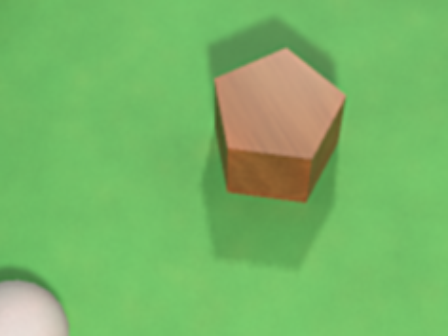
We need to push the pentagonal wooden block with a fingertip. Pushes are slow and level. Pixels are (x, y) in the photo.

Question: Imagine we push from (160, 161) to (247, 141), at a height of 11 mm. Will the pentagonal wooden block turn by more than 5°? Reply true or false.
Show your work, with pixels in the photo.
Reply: In the photo, it goes mostly right.
The center of mass is at (275, 128). Projected to the push's height, it's at (274, 136).
The push's line passes through the center of mass.
Pushing right, through the center of mass, slides it with almost no turn.
Answer: false
